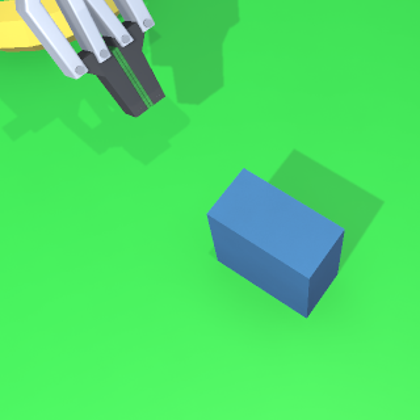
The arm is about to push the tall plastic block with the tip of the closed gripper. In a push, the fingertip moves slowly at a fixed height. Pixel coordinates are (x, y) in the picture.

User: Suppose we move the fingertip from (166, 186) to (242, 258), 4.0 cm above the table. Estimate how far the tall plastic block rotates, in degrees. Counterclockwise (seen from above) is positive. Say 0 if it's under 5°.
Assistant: 20
